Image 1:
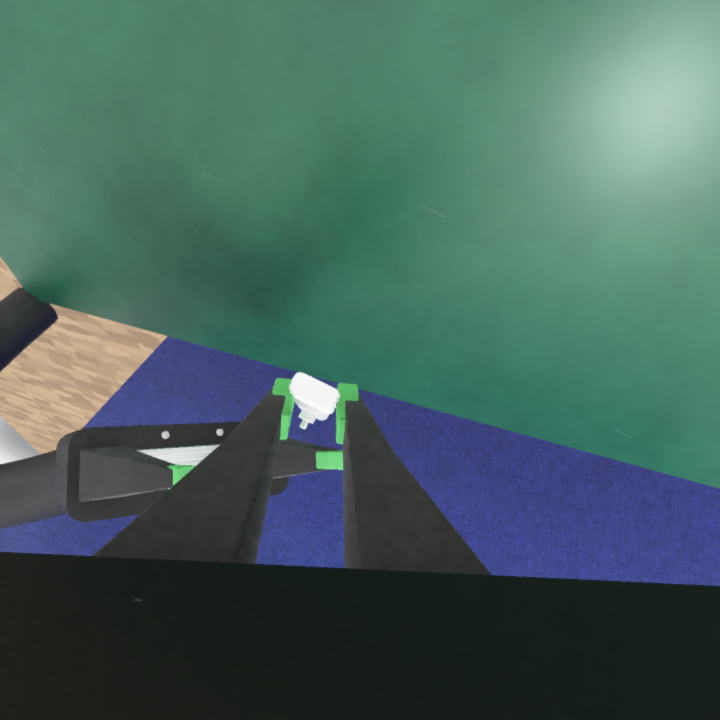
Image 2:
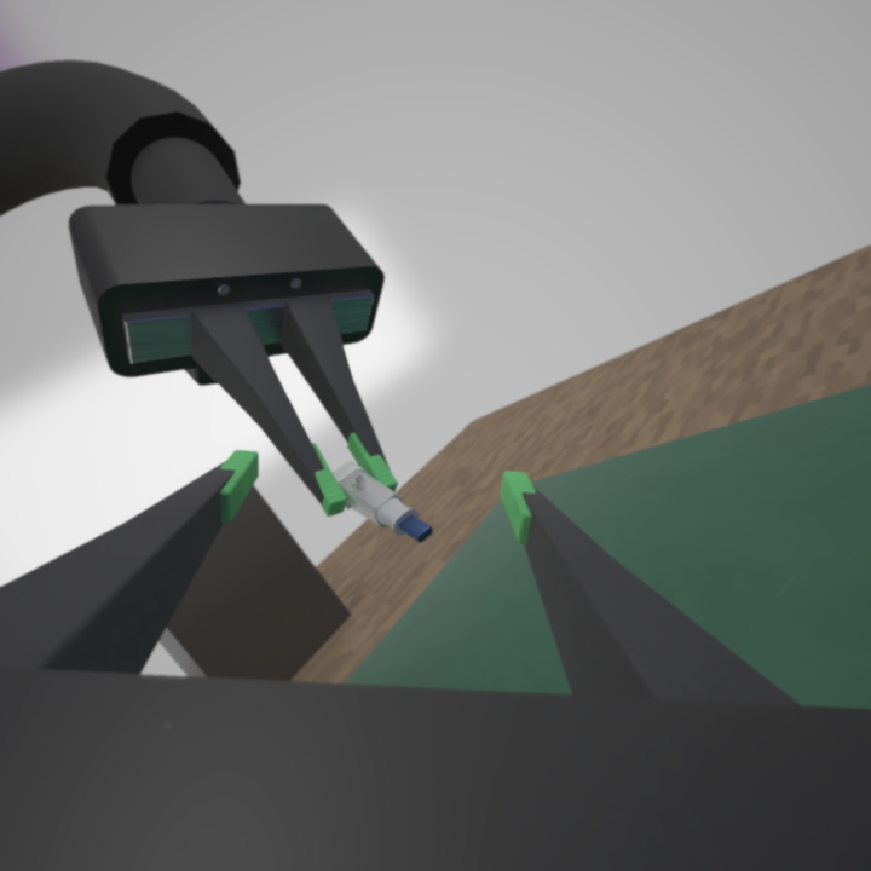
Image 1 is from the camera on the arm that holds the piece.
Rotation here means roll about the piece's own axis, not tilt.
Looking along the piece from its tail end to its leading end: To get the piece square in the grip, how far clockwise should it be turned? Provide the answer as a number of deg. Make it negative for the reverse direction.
-22
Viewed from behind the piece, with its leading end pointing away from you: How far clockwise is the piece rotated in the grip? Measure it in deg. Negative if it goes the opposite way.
22
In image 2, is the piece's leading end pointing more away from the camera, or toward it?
Toward
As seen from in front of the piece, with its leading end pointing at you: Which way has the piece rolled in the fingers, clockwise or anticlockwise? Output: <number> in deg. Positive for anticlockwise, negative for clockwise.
22
